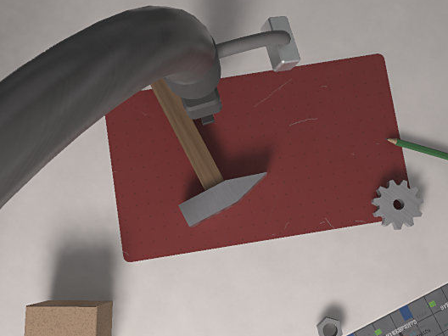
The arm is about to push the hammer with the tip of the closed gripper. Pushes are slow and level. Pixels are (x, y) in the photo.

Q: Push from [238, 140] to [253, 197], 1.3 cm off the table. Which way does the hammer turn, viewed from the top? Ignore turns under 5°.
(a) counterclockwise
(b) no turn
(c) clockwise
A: c
